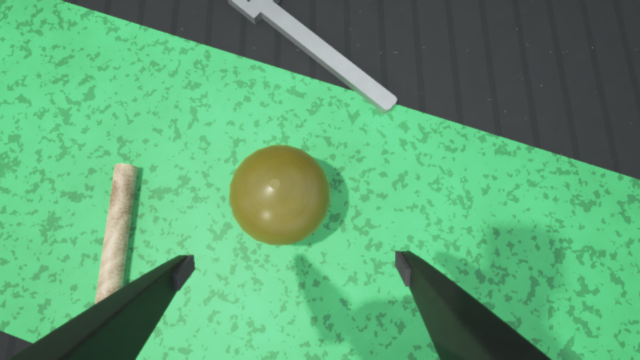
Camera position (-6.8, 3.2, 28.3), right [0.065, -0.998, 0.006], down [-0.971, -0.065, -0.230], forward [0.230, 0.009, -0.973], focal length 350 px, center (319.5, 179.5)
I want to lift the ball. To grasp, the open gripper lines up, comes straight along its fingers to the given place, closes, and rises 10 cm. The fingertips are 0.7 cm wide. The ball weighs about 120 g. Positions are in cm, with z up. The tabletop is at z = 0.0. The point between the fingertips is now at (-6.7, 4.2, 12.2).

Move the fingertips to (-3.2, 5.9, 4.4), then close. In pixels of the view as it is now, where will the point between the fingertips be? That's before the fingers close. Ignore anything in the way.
(281, 206)

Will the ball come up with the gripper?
Yes

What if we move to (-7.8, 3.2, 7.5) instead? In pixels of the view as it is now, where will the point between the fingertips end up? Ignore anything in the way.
(316, 282)

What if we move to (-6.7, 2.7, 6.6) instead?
(325, 262)
